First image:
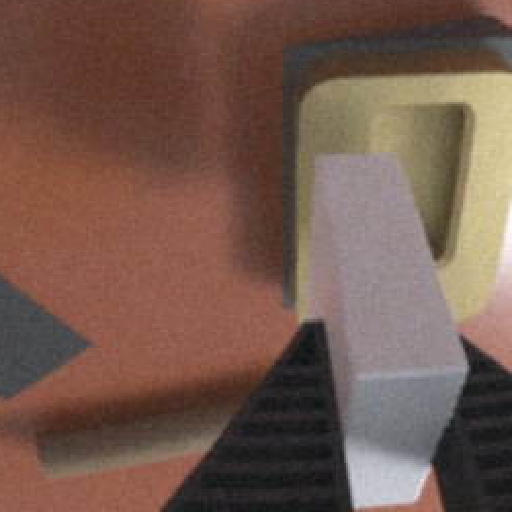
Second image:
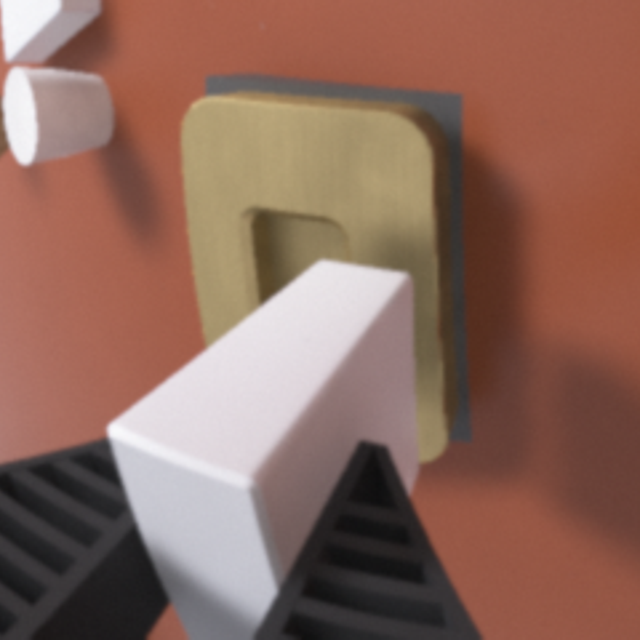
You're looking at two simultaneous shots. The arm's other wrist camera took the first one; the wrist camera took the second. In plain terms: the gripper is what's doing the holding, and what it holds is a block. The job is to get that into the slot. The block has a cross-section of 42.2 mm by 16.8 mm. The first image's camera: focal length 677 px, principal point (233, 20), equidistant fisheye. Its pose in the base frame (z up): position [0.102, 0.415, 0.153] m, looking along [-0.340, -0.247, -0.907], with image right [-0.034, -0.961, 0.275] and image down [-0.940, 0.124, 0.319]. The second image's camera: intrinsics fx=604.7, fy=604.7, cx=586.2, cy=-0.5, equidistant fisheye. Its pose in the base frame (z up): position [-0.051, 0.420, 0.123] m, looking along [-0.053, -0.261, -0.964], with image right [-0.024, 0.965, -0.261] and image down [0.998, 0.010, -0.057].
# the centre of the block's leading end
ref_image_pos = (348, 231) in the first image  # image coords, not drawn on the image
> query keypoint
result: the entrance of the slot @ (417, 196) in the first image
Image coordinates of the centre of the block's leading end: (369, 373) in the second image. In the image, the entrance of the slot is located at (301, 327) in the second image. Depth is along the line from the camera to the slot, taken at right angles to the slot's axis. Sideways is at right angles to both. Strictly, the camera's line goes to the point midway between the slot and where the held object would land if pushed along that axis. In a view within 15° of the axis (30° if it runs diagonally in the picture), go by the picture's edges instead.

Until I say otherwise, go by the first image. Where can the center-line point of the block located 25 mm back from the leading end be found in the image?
(364, 313)
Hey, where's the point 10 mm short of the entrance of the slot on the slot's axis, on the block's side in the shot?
(426, 221)
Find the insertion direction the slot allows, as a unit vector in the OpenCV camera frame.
[0.00, -0.34, 0.94]
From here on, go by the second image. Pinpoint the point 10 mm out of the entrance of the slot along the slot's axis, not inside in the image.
(280, 350)
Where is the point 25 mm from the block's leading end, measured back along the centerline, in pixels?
(318, 451)
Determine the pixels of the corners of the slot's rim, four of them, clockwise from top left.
(245, 213), (339, 227), (360, 426), (273, 408)
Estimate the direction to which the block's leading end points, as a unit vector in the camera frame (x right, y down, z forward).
[-0.03, 0.09, 1.00]
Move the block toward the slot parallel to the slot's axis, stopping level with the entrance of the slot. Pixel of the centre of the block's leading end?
(387, 343)
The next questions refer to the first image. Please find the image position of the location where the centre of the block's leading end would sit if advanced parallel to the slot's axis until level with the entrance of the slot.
(341, 200)
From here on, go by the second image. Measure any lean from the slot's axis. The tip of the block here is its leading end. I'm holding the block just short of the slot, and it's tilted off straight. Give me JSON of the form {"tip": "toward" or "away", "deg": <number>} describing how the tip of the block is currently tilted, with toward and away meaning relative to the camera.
{"tip": "away", "deg": 2}
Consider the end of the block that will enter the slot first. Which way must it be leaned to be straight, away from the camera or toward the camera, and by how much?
Toward the camera, 2°
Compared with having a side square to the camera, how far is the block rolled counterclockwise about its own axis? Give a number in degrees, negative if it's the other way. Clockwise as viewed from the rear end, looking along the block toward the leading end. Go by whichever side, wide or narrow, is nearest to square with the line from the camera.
29
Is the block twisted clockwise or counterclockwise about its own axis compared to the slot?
clockwise
